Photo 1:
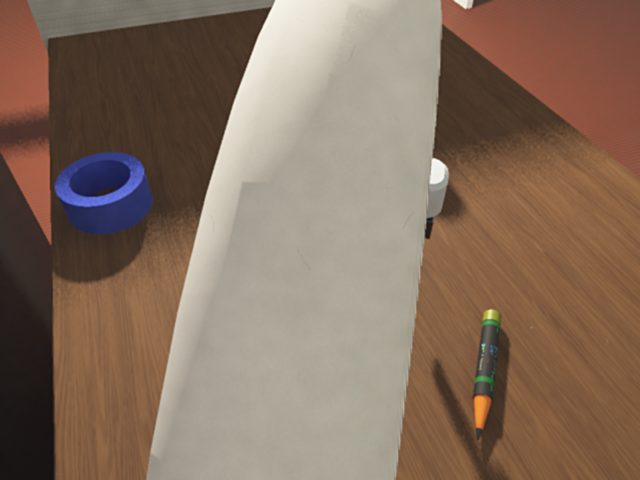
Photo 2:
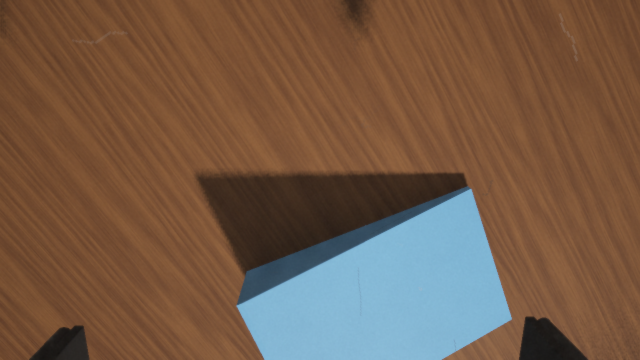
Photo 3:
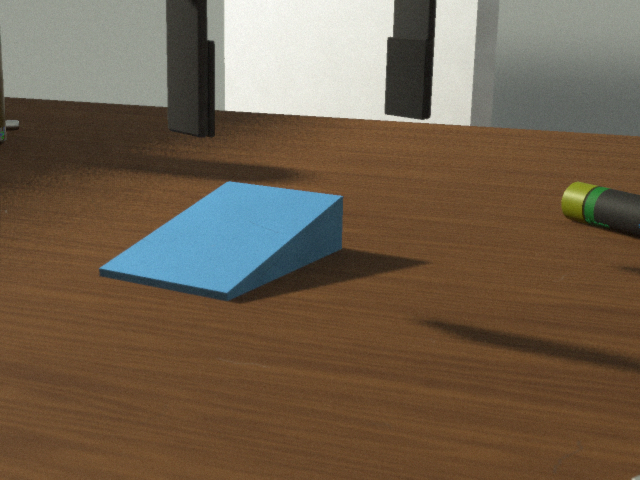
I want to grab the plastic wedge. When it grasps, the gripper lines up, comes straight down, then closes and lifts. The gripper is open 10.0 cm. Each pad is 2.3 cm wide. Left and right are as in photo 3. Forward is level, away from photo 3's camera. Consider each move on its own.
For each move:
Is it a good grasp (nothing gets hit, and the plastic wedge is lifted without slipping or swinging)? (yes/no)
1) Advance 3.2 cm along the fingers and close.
no
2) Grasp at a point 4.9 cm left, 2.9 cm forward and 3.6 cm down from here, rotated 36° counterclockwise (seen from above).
no
